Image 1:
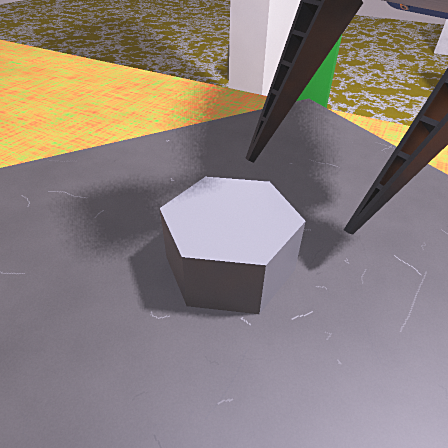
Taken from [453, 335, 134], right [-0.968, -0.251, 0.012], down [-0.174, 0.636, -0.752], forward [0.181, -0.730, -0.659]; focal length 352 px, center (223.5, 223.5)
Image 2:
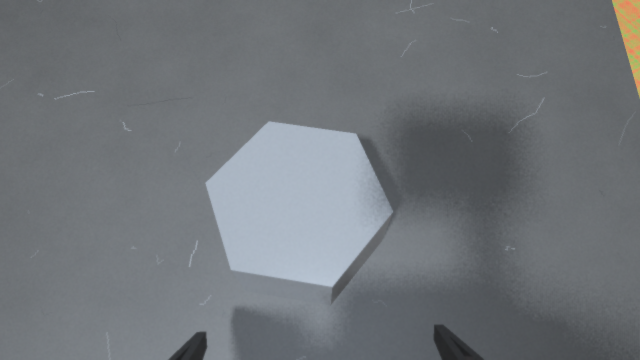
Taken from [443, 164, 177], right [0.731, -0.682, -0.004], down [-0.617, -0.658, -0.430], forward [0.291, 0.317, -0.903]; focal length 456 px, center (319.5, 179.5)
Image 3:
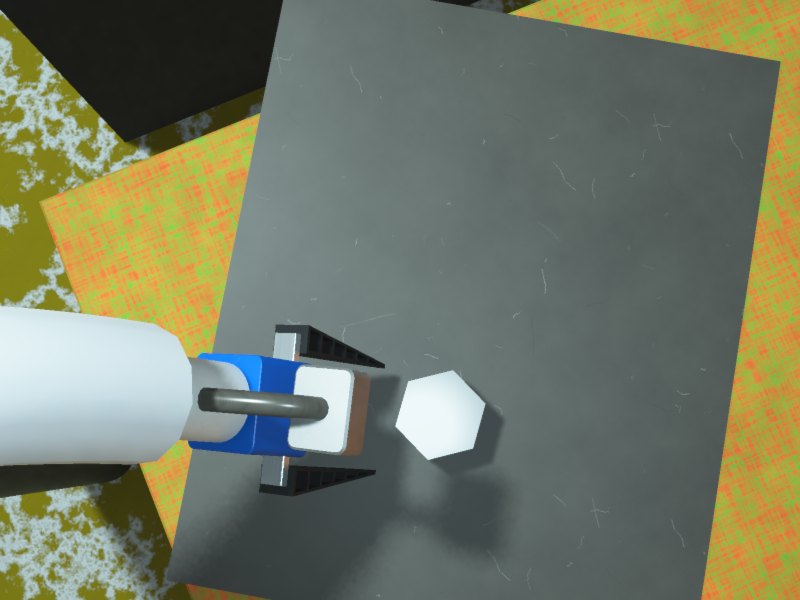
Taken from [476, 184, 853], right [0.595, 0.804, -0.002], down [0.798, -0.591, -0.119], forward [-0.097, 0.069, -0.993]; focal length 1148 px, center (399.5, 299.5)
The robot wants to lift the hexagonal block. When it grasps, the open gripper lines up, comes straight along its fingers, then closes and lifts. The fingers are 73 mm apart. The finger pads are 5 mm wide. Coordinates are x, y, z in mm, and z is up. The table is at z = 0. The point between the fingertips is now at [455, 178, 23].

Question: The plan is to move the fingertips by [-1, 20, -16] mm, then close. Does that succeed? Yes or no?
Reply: No

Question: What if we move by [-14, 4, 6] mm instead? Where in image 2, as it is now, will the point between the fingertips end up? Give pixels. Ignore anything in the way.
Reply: [275, 356]
